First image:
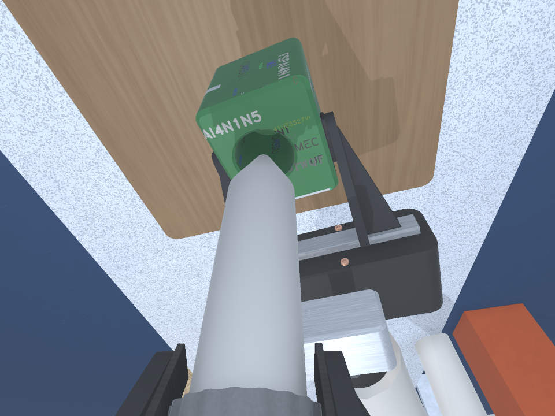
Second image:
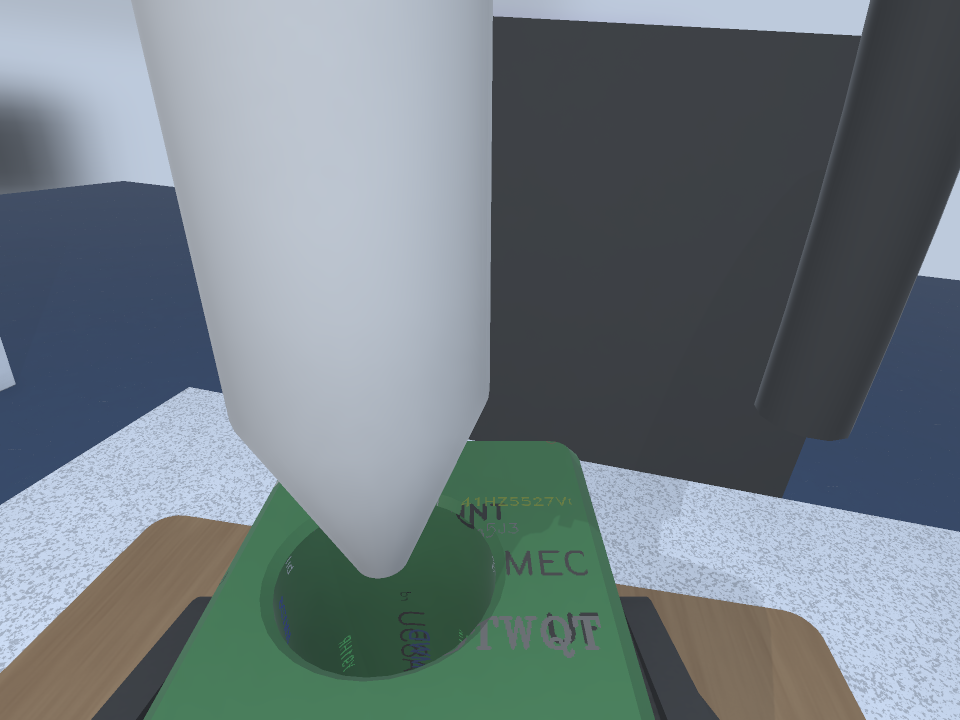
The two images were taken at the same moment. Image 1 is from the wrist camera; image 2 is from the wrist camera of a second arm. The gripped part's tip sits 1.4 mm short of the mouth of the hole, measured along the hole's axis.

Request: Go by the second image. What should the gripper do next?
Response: It's lined up and straight, so guide it straight in.
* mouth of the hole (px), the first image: x=264, y=158
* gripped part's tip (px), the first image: x=263, y=160
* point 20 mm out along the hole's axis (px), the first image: x=263, y=184
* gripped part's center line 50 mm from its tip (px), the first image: x=258, y=239
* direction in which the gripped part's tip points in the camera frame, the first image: [0.00, -0.68, 0.73]
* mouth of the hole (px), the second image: x=386, y=565
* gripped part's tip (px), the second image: x=382, y=557
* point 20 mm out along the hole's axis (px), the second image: x=374, y=437
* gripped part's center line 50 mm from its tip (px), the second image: x=339, y=147
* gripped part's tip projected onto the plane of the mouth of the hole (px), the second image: x=383, y=565
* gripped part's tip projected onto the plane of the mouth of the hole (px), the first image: x=263, y=158

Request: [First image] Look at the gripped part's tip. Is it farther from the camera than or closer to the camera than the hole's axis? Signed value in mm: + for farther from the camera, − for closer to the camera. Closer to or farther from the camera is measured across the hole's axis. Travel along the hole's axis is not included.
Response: 0.2
